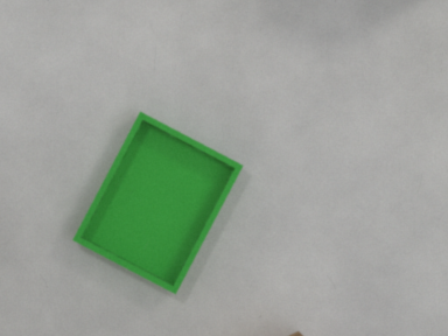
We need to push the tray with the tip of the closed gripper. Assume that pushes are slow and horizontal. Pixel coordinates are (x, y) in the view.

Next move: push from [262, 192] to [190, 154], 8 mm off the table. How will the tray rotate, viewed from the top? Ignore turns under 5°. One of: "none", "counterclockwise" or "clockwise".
counterclockwise
